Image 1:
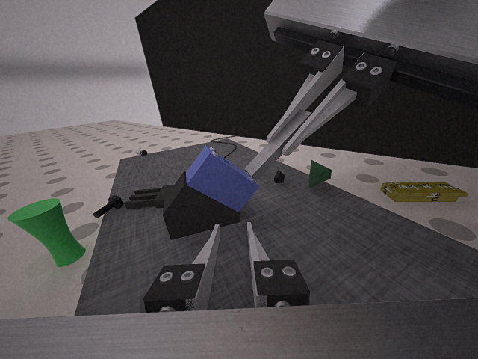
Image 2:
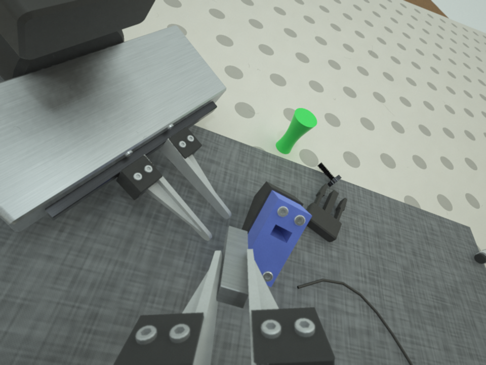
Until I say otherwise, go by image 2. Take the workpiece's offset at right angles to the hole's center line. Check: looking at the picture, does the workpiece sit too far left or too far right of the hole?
Too far left
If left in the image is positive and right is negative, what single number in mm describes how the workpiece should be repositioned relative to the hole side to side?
-24.3 mm
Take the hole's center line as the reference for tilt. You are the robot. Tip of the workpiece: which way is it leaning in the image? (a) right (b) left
a
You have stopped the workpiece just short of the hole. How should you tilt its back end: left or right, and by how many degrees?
Right, 3°
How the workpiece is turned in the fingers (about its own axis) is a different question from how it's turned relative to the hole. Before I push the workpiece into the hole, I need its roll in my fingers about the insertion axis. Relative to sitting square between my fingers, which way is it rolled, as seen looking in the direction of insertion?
Clockwise
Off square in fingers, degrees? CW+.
+21°
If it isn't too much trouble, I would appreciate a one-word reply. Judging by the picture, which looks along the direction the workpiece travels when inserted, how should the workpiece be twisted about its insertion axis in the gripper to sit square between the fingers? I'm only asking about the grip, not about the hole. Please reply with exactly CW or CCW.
CCW
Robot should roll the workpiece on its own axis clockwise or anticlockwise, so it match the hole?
clockwise
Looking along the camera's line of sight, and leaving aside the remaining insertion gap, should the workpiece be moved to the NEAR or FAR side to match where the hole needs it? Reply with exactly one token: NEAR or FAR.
FAR
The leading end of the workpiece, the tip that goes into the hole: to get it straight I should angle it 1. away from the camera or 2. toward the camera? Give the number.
1
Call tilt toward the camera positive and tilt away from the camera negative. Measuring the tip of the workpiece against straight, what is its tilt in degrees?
+5°
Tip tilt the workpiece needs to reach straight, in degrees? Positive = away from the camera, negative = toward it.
+5°
